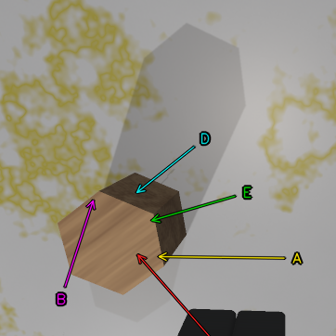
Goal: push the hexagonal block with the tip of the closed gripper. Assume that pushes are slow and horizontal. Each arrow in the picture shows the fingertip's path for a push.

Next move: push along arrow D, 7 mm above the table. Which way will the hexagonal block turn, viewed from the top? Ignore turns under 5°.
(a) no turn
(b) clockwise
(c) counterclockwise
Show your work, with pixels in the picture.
The push goes from (194, 146) to (137, 192).
In the picture, it goes mostly left.
The center of mass is at (129, 229). Projected to the push's height, it's at (138, 221).
The push's line passes above the center of mass.
Pushing left, above the center of mass, turns it counterclockwise.
Answer: c
